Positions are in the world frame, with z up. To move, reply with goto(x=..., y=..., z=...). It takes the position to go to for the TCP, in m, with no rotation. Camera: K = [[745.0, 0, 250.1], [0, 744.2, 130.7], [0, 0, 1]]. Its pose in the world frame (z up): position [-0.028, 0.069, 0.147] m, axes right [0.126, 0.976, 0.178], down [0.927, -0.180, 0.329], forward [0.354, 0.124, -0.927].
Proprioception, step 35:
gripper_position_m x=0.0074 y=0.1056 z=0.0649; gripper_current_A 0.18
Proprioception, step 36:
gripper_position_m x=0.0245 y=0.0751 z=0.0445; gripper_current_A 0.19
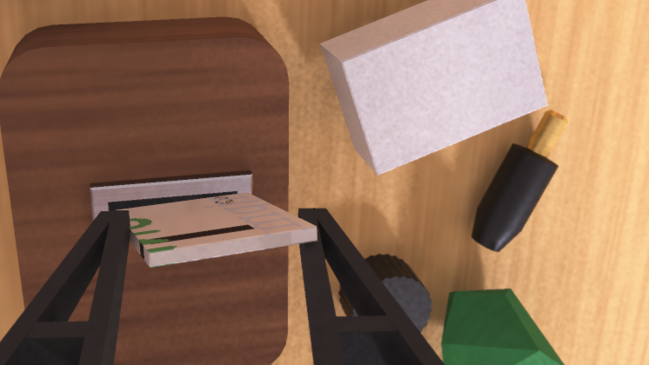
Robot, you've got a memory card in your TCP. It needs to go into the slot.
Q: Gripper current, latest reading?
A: 0.19 A
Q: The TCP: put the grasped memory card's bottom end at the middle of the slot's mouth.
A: goto(x=0.0295, y=0.0737, z=0.0320)
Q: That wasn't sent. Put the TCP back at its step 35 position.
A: goto(x=0.0074, y=0.1056, z=0.0649)
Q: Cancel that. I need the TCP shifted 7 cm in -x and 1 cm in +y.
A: goto(x=-0.0455, y=0.0851, z=0.0445)
